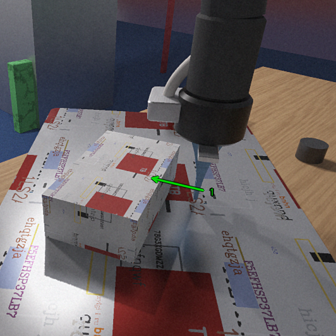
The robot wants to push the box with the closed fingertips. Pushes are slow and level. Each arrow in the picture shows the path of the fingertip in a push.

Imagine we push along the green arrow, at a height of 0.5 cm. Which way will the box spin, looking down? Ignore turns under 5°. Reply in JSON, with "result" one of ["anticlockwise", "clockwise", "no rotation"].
{"result": "anticlockwise"}

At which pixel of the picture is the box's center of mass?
[118, 186]

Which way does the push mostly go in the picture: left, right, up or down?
left

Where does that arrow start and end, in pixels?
From [203, 190] to [152, 178]
